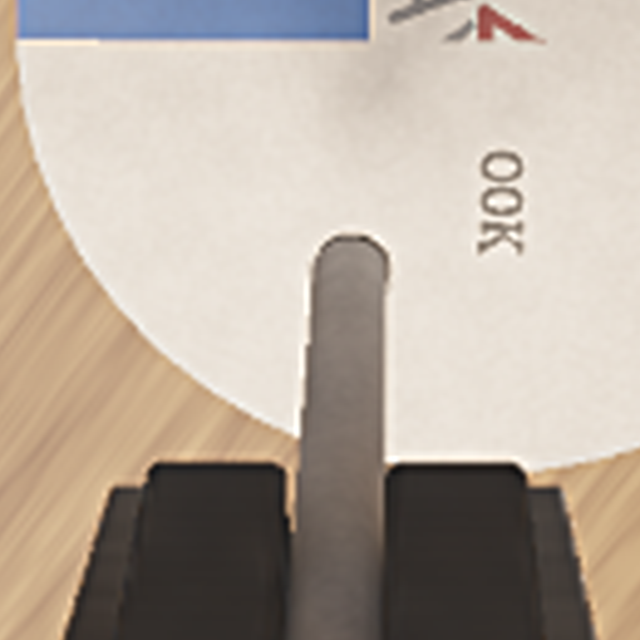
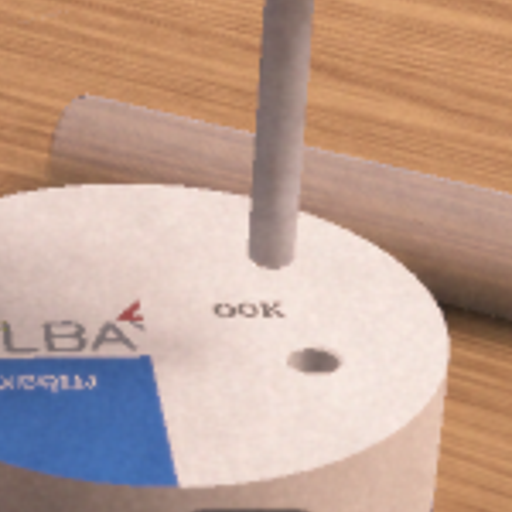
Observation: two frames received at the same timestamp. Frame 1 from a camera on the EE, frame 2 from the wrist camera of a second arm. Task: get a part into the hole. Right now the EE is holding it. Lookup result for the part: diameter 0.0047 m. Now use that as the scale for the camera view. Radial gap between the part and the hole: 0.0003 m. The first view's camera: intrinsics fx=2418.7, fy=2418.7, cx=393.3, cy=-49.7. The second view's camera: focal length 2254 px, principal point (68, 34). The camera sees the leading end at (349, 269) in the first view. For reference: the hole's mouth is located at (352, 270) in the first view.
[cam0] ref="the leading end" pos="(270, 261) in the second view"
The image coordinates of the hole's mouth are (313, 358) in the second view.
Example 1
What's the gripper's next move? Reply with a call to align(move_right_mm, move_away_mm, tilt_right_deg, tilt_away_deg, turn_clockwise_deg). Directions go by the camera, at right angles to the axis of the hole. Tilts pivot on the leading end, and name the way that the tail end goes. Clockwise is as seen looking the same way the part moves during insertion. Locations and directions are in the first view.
align(0.2, 5.0, 0, 0, 0)
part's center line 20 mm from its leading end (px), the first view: (343, 418)
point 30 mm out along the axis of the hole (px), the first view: (343, 491)
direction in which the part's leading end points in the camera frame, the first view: [0.00, -0.28, 0.96]
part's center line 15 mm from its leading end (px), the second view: (280, 122)
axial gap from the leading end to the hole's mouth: 11.1 mm
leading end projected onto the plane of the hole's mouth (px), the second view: (263, 359)
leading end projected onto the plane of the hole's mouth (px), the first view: (352, 201)
